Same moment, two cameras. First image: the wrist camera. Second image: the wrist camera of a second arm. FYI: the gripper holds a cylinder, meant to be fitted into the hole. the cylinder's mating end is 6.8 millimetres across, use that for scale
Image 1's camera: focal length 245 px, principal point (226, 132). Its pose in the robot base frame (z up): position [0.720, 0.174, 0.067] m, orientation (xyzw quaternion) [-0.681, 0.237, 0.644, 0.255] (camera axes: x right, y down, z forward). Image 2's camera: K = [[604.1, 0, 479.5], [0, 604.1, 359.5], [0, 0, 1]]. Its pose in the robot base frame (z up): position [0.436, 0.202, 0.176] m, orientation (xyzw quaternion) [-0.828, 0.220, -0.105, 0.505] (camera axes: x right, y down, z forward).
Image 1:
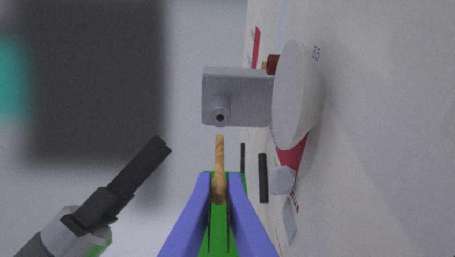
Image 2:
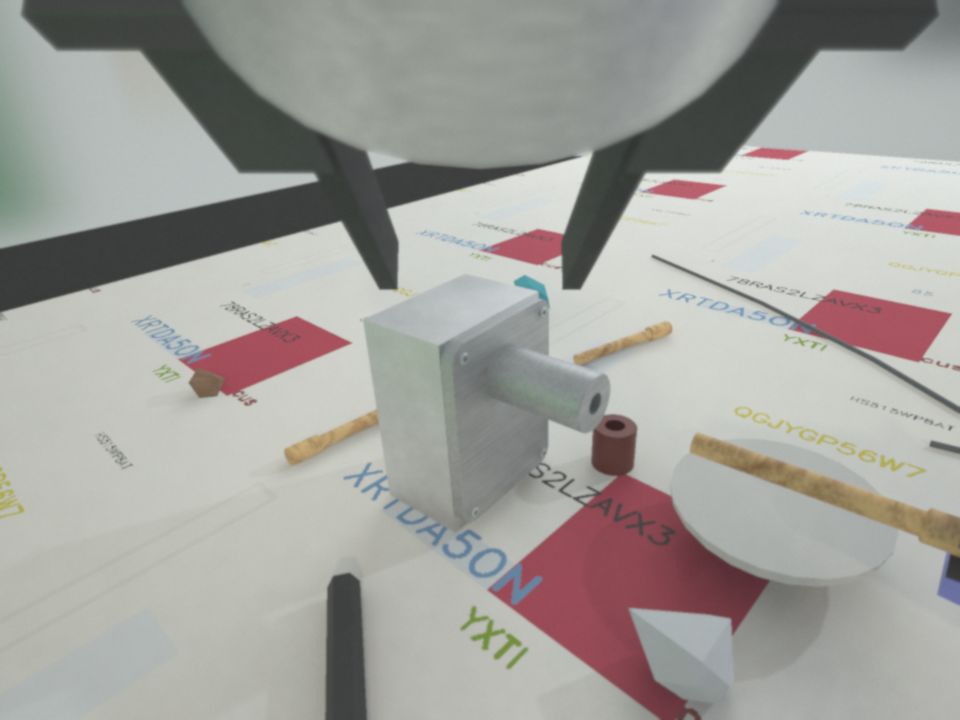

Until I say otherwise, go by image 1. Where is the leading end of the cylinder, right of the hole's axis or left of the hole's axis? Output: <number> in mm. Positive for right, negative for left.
-0.3
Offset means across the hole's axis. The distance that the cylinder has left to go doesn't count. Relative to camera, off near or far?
Far
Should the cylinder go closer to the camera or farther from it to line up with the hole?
Closer
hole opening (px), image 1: (220, 117)
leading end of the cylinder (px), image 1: (219, 137)
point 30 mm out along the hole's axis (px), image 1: (220, 131)
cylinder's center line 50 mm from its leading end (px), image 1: (219, 172)
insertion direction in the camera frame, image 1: [-0.02, -0.46, 0.89]
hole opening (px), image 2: (595, 403)
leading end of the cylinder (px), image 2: (694, 442)
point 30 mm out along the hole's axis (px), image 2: (679, 433)
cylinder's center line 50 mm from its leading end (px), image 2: (883, 509)
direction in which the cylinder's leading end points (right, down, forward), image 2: [-0.77, -0.27, 0.58]
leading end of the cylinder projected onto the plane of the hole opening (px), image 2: (591, 406)
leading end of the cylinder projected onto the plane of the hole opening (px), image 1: (220, 119)
